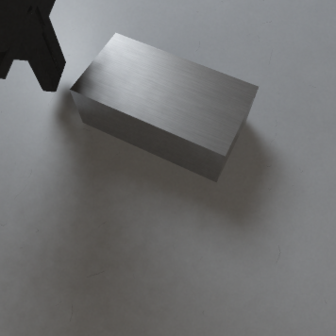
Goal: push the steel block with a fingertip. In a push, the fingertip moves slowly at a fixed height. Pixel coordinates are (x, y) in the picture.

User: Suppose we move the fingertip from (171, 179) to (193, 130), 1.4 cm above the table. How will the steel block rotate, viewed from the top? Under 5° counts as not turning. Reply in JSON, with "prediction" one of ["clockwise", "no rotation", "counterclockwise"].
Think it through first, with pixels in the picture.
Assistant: In the picture, it goes mostly up.
The center of mass is at (164, 105).
The push's line passes right of the center of mass.
Pushing up, right of the center of mass, turns it counterclockwise.
Answer: {"prediction": "counterclockwise"}
